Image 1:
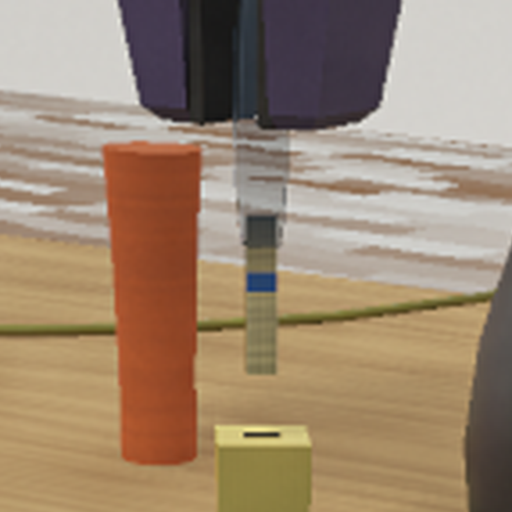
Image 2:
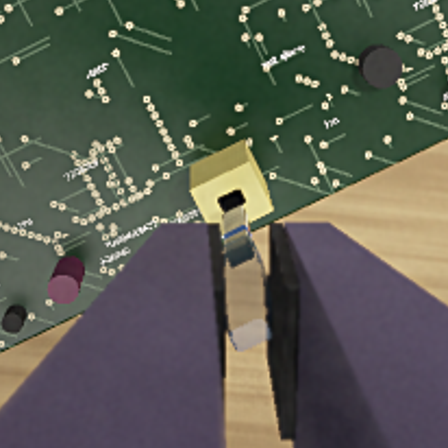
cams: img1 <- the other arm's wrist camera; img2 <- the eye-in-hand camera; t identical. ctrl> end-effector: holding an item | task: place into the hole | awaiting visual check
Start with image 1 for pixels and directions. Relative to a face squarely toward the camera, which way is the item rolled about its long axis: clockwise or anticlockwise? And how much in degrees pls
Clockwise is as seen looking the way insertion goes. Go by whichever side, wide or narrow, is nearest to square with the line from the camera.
Unclear from this view: somewhere between 12 degrees clockwise and 41 degrees anticlockwise. A closer look or another angle would help.
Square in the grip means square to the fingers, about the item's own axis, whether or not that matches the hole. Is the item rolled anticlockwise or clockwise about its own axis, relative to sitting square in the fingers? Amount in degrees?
Anticlockwise, 27 degrees
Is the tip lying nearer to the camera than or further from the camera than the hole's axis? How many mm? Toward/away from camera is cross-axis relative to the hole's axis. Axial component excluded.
0 mm
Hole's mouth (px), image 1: x=262, y=435
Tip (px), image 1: x=261, y=373
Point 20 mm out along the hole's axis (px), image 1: x=262, y=255
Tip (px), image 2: x=234, y=215
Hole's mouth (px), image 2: x=231, y=200
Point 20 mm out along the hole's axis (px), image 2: x=237, y=244
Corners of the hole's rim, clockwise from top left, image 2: x=216, y=199, x=239, y=187, x=246, y=202, x=224, y=213
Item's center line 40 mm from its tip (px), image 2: x=249, y=331
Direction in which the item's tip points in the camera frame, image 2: [-0.04, -0.21, 0.98]
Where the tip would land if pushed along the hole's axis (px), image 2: x=233, y=201
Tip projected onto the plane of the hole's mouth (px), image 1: x=261, y=435
